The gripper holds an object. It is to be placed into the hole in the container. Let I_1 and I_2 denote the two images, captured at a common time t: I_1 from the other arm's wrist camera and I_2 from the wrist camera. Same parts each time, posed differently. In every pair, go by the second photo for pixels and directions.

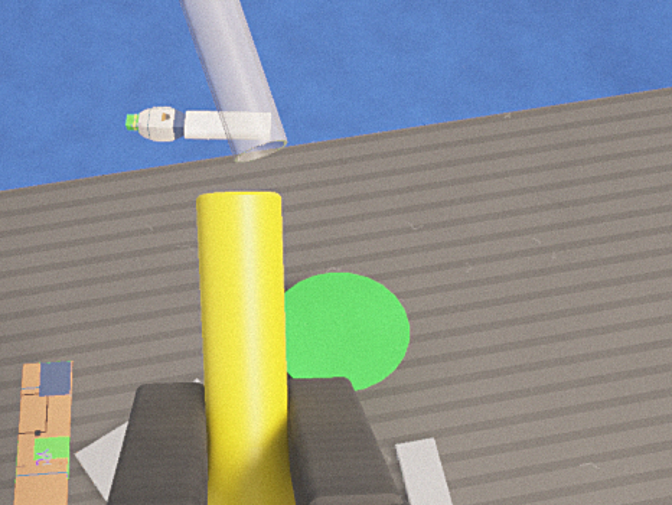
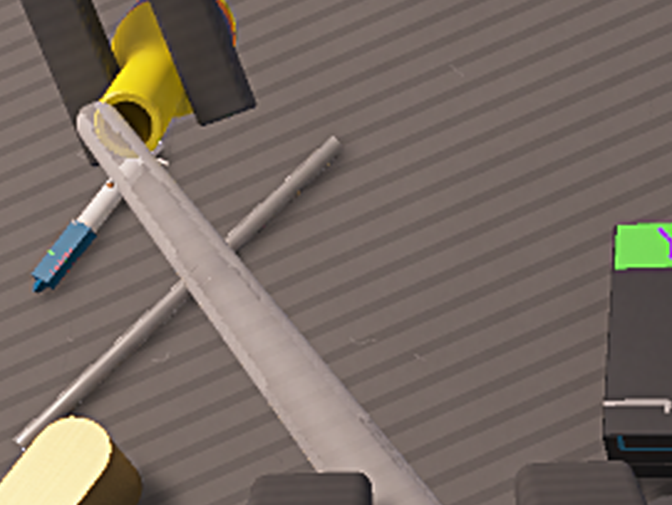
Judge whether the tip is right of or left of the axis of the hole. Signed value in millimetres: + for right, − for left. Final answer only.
-3.5

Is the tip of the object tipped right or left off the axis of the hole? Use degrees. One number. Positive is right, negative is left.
-19

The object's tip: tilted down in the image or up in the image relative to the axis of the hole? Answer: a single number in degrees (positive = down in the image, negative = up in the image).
-1

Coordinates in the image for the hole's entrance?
(128, 125)

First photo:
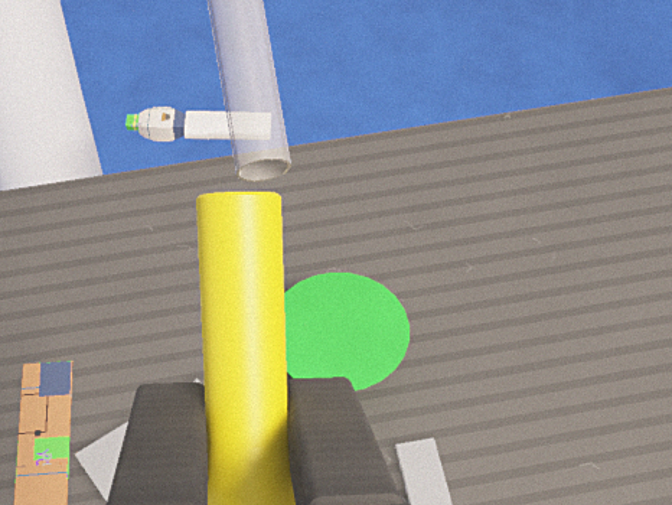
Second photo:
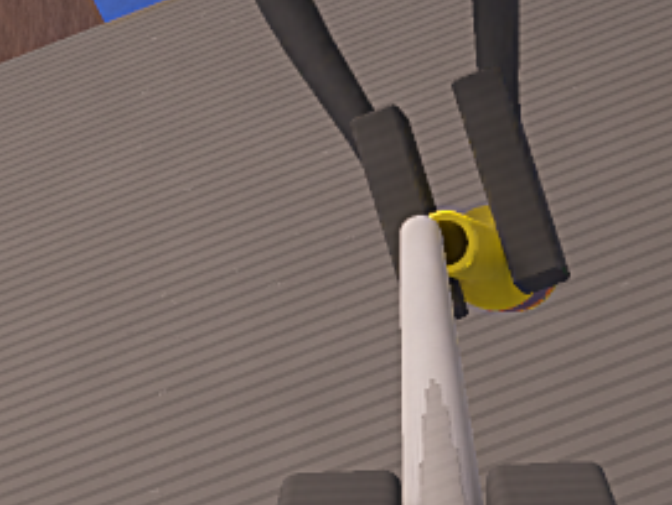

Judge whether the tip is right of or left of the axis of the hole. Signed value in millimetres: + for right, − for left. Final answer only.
-3.6

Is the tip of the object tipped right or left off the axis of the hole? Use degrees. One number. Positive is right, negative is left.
-12

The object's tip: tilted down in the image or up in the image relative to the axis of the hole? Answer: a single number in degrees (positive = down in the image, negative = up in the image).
-13

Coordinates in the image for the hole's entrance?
(445, 242)
